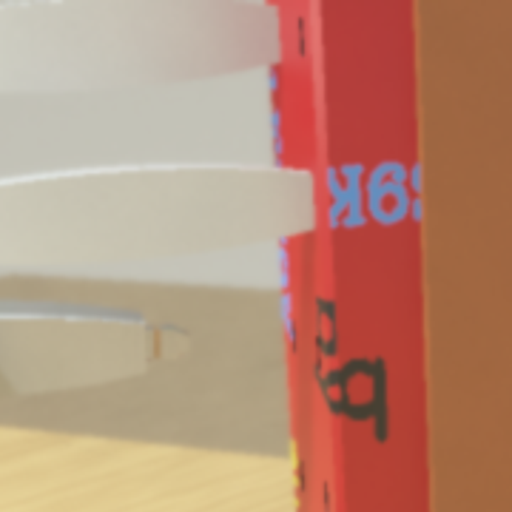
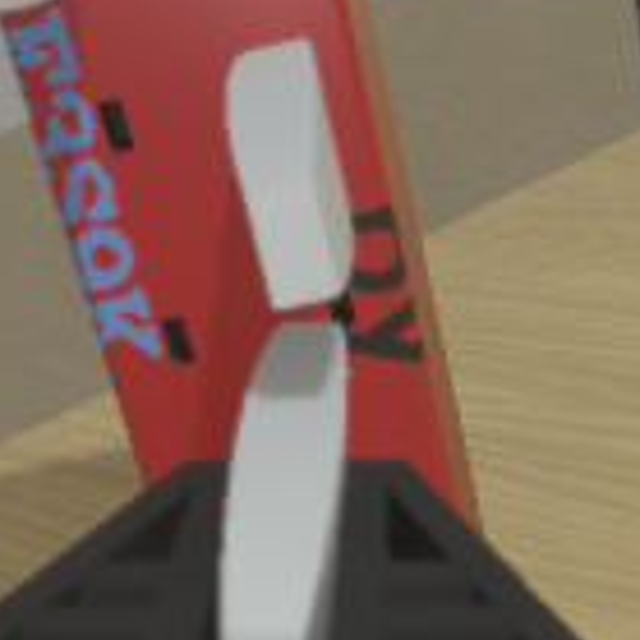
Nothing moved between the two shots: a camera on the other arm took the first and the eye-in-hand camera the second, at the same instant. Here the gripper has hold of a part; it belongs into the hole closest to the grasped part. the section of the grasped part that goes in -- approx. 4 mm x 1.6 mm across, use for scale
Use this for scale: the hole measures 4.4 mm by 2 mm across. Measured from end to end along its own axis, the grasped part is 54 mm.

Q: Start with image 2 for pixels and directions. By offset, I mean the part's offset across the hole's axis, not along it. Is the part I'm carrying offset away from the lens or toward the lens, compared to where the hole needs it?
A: It's offset toward the lens.

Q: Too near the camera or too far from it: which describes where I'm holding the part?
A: Too near the camera.

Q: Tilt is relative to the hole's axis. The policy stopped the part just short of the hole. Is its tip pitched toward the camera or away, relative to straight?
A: Its tip is pitched away from the camera.

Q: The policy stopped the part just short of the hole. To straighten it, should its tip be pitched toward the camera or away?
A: Its tip should be pitched toward the camera.

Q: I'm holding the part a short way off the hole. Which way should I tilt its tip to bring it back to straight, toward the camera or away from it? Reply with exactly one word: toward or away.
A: toward

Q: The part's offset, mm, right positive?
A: -2 mm

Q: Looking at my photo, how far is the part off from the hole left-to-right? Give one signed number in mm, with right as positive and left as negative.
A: -2 mm

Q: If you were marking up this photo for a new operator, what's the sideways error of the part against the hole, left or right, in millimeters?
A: Left, 2 mm

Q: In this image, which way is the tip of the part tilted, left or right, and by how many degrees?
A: Right, 3.6 degrees

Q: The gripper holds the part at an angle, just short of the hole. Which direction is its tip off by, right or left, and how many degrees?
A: Right, 3.6 degrees

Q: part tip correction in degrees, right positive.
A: -3.6

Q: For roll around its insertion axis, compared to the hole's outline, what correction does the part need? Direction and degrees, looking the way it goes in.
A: Counterclockwise 14.8°

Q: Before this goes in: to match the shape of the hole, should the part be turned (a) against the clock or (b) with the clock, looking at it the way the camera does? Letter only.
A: a
